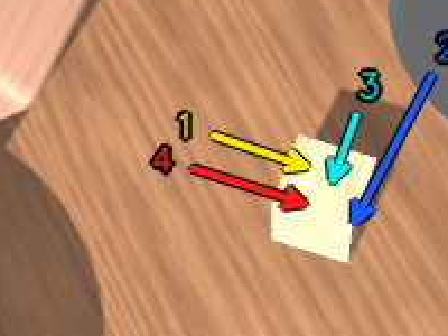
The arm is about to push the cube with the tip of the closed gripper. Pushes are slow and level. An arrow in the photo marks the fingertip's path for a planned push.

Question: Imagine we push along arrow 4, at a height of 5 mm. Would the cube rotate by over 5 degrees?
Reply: No
